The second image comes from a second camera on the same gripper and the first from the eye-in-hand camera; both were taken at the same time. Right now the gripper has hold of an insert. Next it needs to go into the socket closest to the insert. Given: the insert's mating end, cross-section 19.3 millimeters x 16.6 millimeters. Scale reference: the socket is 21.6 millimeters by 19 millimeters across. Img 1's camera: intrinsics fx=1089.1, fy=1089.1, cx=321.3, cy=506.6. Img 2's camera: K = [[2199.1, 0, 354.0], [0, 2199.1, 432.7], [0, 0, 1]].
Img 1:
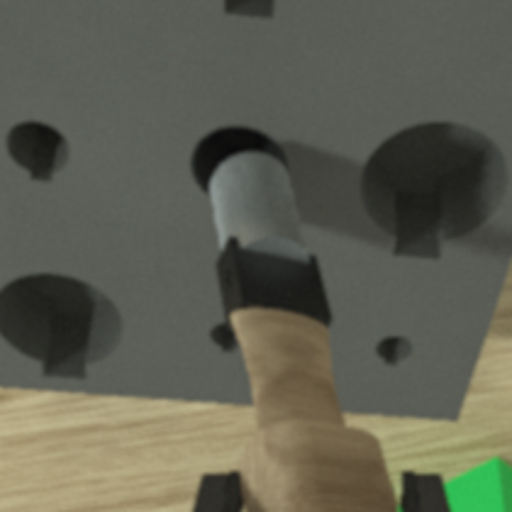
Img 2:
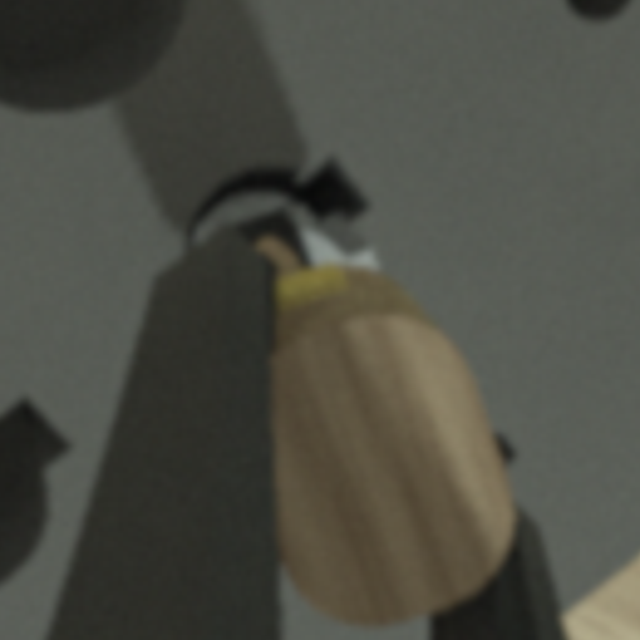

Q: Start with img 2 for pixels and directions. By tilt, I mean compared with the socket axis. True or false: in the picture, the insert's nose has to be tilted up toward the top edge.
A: True
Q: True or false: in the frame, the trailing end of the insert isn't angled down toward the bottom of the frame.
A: True
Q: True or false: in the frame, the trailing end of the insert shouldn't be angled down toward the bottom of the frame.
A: False
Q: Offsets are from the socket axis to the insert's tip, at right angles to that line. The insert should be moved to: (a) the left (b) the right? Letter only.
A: b
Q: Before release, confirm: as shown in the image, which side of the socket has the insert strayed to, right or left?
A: Left
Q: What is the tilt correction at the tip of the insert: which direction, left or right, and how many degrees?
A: Left, 6°
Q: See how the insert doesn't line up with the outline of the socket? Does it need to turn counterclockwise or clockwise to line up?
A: counterclockwise
